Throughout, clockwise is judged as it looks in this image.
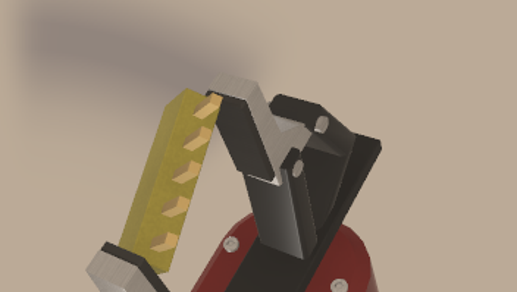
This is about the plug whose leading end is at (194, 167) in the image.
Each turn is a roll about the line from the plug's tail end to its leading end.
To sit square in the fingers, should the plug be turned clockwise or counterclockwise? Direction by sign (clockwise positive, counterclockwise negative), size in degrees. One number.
15
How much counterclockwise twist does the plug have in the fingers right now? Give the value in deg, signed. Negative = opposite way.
15
